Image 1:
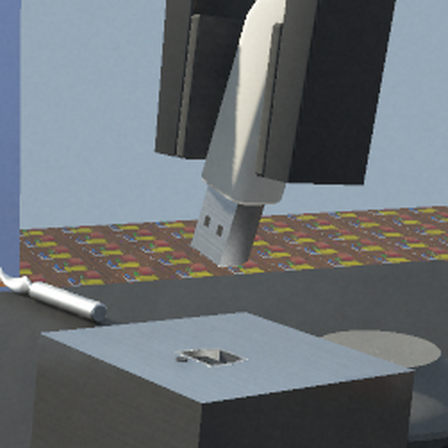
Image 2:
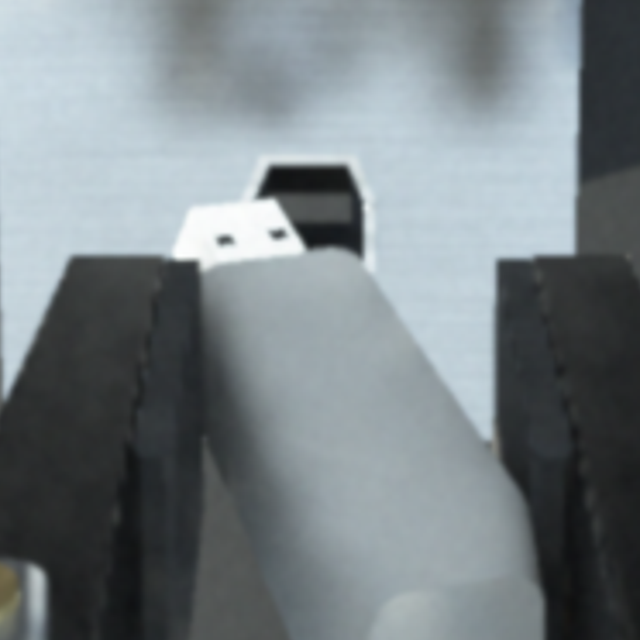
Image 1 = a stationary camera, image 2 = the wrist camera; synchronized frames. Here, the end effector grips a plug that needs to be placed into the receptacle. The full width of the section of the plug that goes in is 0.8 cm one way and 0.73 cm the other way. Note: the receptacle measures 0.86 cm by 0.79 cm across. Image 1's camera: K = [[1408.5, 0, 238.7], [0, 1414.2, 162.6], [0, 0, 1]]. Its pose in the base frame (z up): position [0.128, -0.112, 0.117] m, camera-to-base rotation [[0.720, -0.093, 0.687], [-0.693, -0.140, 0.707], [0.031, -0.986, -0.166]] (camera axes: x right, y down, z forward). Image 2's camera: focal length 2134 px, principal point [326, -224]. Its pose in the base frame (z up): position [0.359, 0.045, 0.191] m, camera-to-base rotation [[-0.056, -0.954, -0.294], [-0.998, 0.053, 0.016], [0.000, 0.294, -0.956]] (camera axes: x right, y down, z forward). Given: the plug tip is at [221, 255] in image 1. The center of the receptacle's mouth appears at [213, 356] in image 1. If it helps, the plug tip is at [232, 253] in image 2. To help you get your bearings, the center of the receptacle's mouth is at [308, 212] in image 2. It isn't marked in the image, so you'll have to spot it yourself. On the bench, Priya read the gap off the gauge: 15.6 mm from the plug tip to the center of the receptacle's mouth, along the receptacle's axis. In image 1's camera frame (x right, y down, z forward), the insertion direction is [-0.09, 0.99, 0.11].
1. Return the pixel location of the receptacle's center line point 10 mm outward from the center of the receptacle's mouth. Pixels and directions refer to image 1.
[218, 297]

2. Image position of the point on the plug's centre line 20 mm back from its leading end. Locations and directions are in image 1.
[253, 146]

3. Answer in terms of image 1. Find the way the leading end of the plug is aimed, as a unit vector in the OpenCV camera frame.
[-0.27, 0.91, 0.30]

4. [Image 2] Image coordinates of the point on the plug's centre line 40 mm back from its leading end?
[414, 584]

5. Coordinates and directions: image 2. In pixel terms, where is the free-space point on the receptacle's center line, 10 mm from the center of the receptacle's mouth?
[307, 272]

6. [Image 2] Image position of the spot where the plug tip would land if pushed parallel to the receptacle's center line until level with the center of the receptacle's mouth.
[241, 162]

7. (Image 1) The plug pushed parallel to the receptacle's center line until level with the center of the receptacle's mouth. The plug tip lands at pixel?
[212, 347]

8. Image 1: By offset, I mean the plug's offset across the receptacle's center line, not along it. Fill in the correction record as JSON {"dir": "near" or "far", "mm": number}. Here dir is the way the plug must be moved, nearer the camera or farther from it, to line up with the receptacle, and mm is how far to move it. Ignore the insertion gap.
{"dir": "near", "mm": 6.4}

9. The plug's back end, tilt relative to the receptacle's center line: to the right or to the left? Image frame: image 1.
right

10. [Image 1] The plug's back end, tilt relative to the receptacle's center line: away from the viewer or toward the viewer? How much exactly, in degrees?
toward, 12°

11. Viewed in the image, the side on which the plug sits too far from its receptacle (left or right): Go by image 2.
Left

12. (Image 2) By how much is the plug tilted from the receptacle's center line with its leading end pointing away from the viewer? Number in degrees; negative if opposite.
+1
